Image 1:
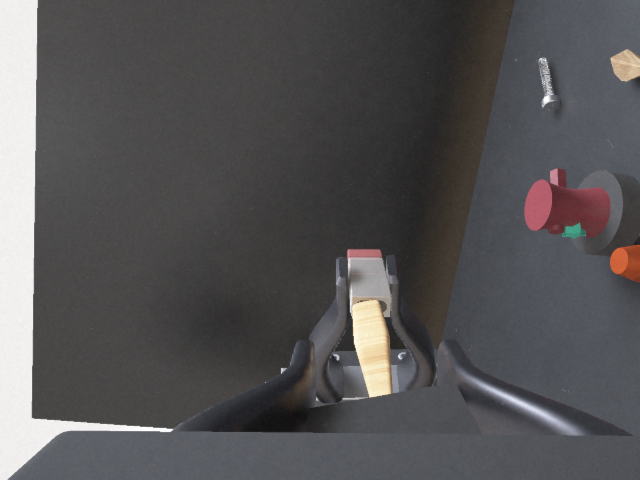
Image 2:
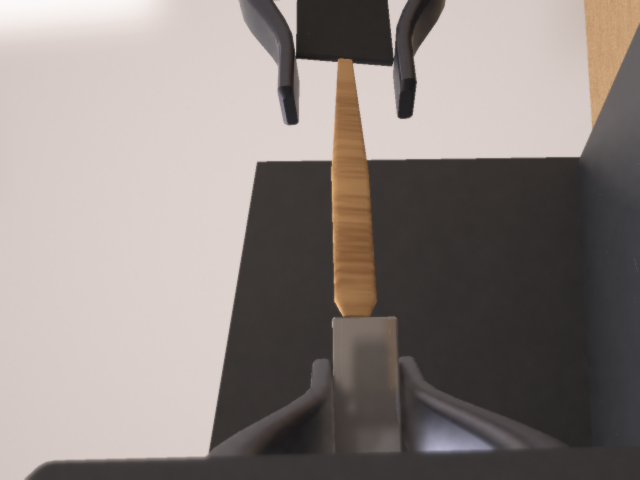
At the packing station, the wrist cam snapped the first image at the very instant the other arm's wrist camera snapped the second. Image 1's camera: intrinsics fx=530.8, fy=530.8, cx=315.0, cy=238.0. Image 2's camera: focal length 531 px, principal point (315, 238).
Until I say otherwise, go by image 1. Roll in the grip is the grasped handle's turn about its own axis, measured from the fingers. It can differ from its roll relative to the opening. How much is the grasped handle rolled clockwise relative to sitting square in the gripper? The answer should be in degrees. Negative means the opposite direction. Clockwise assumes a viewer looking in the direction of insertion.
-11
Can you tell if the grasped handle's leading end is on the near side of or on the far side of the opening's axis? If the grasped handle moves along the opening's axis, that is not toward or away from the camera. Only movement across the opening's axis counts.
near side
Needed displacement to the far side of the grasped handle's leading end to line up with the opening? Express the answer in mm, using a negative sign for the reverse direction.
1.4
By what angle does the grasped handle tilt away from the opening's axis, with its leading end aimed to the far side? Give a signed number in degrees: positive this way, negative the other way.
14
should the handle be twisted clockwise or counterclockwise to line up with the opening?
clockwise
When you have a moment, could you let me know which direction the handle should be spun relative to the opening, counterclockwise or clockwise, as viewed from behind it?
Clockwise
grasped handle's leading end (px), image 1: (365, 304)
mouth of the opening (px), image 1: (371, 306)
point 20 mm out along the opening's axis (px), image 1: (375, 336)
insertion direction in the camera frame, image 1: [0.03, -0.35, 0.94]
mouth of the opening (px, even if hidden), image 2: (365, 318)
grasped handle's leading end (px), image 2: (356, 317)
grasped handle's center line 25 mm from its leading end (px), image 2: (352, 223)
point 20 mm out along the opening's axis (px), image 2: (363, 234)
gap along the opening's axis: 0.4 mm
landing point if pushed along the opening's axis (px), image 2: (356, 319)
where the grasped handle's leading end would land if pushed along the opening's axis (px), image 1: (365, 303)
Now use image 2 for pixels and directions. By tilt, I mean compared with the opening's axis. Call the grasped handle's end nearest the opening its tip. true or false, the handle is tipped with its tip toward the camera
true
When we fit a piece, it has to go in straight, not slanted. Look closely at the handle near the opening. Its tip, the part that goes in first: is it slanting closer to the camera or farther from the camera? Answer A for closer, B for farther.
A
